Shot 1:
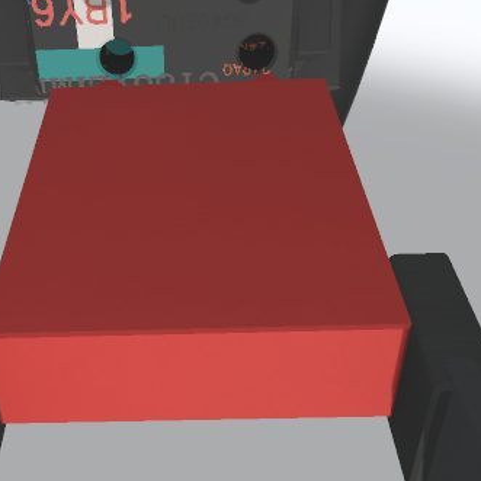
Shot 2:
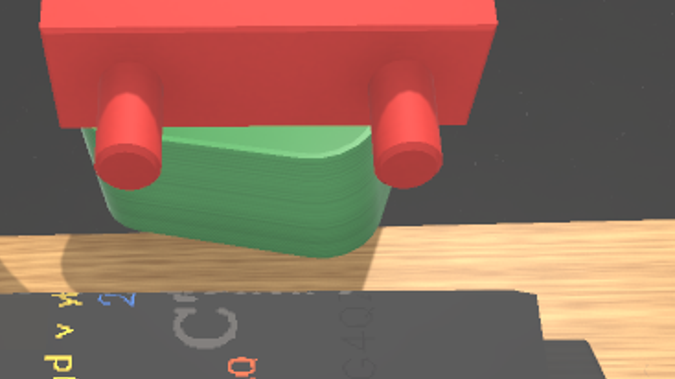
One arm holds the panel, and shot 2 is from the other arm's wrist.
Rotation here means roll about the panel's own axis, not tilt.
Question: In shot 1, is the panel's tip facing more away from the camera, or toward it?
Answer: Away
